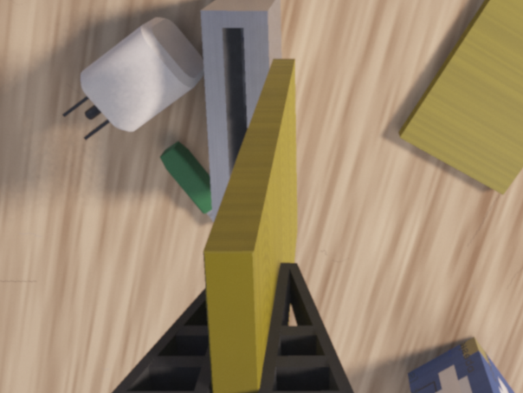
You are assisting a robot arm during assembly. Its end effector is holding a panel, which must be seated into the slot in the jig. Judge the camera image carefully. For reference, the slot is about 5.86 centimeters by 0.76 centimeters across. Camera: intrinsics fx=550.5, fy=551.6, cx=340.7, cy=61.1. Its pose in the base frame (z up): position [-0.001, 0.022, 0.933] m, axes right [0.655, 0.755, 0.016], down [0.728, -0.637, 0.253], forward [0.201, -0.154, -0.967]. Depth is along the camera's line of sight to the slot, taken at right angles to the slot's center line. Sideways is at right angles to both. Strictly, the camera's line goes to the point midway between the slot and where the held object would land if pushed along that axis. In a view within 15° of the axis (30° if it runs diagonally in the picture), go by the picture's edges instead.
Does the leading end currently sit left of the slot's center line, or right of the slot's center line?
right

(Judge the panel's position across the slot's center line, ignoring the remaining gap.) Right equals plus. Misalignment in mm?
20.3 mm

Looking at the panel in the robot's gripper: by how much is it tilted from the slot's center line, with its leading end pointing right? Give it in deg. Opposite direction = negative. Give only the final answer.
-1

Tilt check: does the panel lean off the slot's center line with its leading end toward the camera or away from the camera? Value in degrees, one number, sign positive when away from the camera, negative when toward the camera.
0

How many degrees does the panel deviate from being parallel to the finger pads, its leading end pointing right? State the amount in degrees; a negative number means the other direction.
-1

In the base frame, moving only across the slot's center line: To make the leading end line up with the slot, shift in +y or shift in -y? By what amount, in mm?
13.8 mm -y

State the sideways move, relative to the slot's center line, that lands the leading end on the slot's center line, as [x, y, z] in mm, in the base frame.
[-15.6, -13.8, 0.0]

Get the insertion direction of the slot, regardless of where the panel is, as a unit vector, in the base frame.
[0.00, 0.00, -1.00]

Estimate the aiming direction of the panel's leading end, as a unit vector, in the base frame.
[-0.01, 0.00, -1.00]
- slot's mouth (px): (236, 106)
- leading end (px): (285, 147)
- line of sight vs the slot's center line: 22 degrees
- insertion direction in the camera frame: [-0.02, -0.25, 0.97]
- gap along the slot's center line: 31.0 mm
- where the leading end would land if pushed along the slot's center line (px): (292, 113)
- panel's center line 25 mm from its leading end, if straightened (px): (278, 184)
